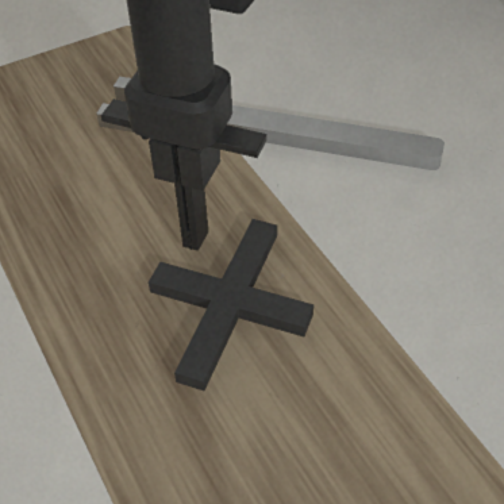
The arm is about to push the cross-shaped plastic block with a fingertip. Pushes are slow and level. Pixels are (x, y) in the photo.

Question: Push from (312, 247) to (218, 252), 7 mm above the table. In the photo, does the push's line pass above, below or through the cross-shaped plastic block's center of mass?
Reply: Above it

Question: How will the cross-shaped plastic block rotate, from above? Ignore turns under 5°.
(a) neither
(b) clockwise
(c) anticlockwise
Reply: c
